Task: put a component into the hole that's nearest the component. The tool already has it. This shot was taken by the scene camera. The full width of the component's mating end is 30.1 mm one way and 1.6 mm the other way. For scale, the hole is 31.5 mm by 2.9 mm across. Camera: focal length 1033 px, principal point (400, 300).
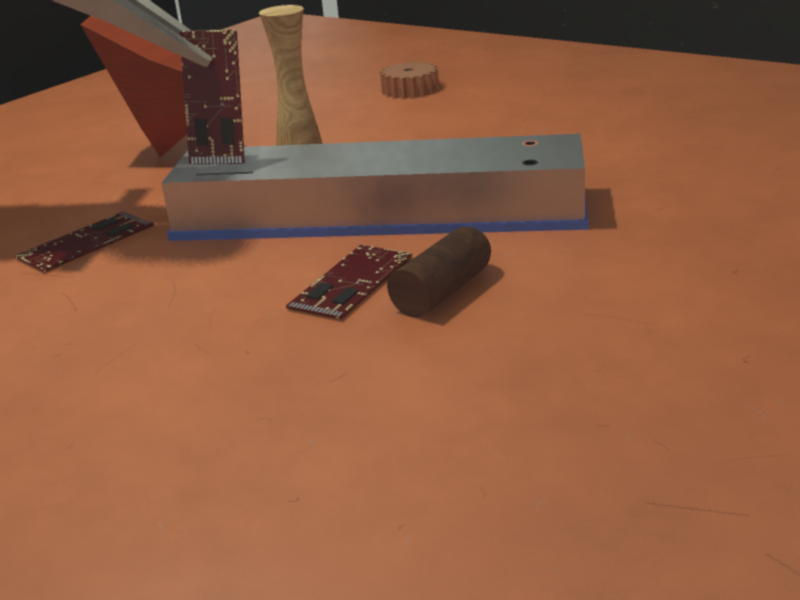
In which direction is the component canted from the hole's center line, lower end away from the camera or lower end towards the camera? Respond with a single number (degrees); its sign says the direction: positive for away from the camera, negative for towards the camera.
-15
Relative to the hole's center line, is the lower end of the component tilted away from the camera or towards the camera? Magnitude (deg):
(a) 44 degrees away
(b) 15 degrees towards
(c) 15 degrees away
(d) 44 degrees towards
b
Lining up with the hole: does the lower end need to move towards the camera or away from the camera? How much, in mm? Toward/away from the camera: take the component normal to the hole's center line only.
towards, 1 mm
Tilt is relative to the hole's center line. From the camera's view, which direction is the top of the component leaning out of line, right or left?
Right
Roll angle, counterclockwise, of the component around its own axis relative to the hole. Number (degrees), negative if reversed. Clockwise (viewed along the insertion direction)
0
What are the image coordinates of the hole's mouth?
(224, 173)
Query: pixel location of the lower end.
(216, 164)
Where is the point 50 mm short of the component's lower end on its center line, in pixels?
(210, 67)
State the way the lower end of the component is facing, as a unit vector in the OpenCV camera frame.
[0.03, 0.98, 0.22]
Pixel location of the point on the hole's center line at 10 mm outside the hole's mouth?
(221, 155)
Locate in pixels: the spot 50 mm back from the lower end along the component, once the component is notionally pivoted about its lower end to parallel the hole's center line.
(200, 71)
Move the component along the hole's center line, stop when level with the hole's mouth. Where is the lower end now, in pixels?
(218, 173)
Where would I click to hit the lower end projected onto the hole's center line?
(222, 164)
